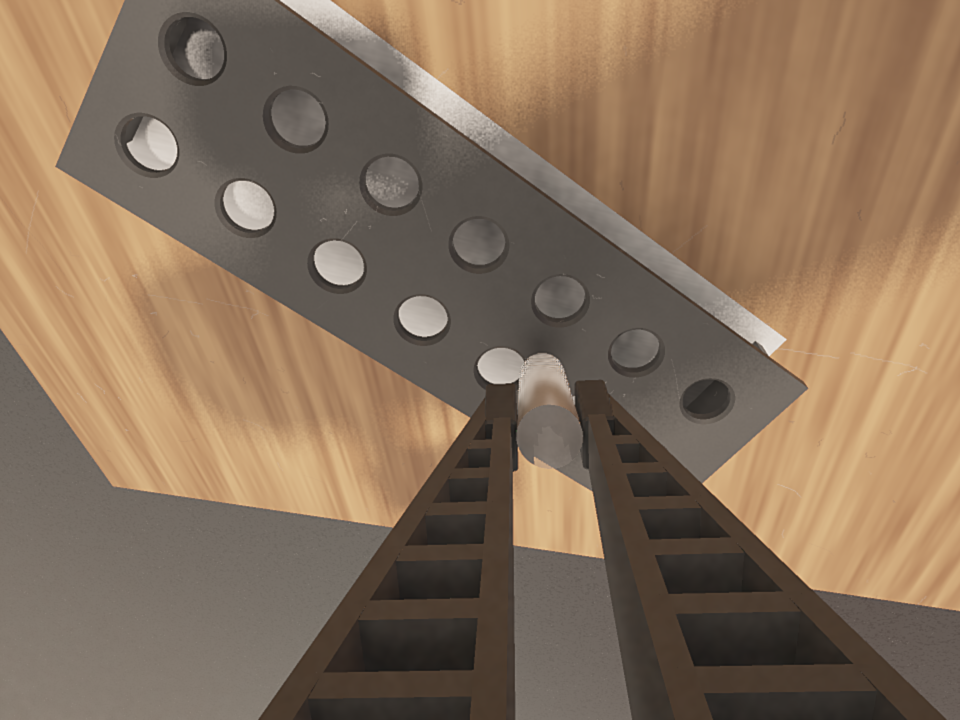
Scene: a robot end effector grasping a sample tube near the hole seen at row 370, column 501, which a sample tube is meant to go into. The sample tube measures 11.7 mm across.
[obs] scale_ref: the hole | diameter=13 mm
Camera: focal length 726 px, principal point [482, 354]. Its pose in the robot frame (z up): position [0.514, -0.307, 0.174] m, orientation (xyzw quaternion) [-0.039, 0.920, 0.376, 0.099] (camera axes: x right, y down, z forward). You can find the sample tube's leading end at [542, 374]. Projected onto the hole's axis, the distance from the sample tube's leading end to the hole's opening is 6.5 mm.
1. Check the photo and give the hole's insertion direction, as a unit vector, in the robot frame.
[0.18, 0.26, -0.95]
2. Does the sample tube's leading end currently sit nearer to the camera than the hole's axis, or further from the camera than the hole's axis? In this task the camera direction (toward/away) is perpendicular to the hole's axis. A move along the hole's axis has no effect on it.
nearer
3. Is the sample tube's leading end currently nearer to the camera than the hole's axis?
yes
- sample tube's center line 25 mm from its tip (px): [544, 395]
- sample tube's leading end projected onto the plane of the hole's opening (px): [541, 362]
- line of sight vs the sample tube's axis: 11 degrees
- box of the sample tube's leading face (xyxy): [521, 354, 562, 394]
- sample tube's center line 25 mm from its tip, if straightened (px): [546, 431]
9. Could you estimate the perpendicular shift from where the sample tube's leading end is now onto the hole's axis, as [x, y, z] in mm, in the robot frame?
[10.2, 2.7, 2.7]
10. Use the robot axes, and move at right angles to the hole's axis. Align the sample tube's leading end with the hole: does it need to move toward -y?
no
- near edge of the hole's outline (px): [500, 349]
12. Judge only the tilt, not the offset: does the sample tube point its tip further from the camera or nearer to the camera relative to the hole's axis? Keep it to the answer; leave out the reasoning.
further
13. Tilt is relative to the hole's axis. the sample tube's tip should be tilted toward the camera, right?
yes
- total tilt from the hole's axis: 20 degrees
